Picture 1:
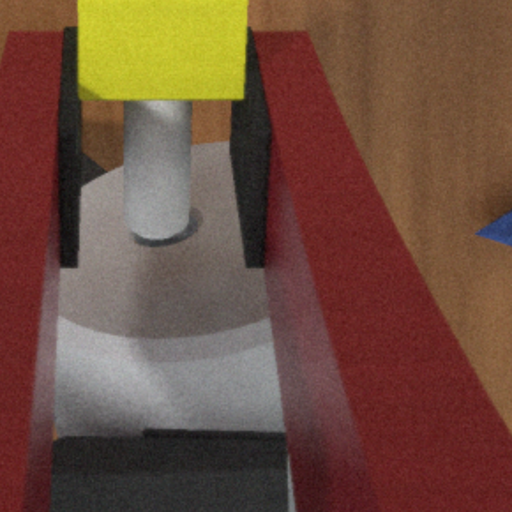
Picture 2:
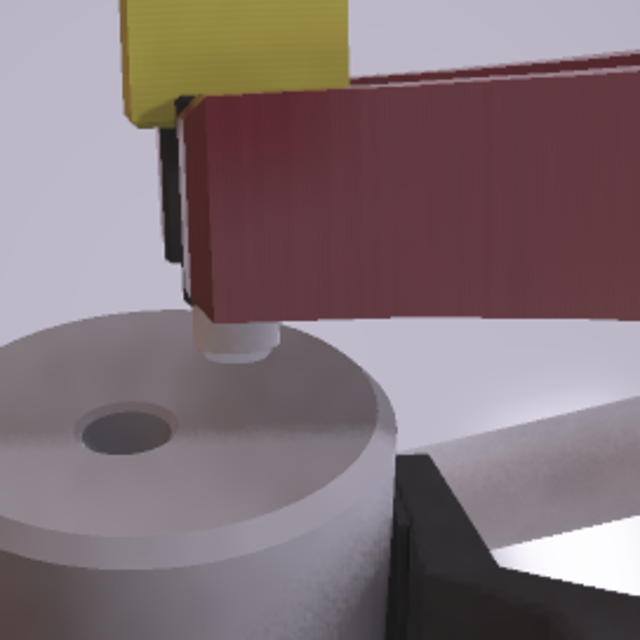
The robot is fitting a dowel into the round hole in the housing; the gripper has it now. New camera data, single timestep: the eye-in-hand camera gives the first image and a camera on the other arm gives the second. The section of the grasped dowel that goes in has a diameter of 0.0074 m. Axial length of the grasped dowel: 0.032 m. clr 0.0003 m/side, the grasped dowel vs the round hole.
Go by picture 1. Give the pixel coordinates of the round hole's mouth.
(164, 224)
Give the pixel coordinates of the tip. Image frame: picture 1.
(156, 226)
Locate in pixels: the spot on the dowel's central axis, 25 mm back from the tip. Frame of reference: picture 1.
(159, 26)
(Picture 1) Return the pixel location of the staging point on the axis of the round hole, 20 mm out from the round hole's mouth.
(132, 79)
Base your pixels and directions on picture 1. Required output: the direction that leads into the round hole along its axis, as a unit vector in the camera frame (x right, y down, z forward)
[0.20, 0.88, 0.43]
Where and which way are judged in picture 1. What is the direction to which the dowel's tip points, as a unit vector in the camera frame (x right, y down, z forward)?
[0.00, 0.89, 0.45]
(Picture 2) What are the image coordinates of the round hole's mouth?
(125, 427)
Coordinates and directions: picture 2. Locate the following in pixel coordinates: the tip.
(237, 355)
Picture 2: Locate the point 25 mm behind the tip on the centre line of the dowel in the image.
(226, 63)
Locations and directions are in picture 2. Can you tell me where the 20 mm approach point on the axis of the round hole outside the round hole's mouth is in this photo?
(109, 212)
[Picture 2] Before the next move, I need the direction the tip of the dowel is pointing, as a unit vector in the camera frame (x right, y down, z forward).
[0.03, 0.96, 0.26]
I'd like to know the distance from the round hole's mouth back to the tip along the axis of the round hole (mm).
6.2 mm
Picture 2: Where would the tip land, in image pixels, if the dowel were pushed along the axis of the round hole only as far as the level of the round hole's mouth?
(238, 417)
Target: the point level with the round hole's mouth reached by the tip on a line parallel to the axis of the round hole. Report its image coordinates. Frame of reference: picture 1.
(166, 271)
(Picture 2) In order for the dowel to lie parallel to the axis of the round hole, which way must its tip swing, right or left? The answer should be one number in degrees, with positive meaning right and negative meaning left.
0
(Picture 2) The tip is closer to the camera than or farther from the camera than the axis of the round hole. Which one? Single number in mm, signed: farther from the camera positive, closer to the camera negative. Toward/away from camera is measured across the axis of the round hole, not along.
+0.6
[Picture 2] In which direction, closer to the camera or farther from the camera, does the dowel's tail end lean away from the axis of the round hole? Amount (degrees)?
farther, 12°
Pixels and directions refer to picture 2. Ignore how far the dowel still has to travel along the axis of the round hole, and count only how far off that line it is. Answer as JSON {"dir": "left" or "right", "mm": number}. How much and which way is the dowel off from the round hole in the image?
{"dir": "right", "mm": 10.1}
